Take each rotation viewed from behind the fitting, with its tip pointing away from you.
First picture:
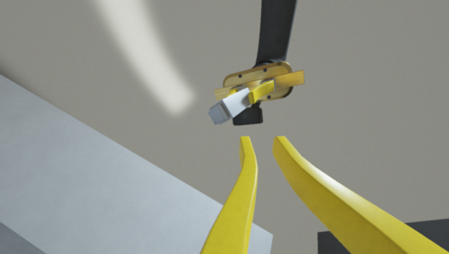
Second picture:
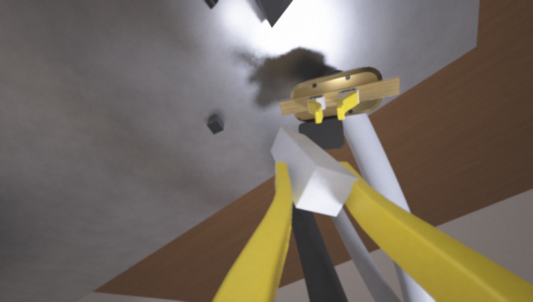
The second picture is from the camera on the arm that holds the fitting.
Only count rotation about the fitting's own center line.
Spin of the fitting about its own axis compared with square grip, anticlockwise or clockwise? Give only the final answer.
clockwise
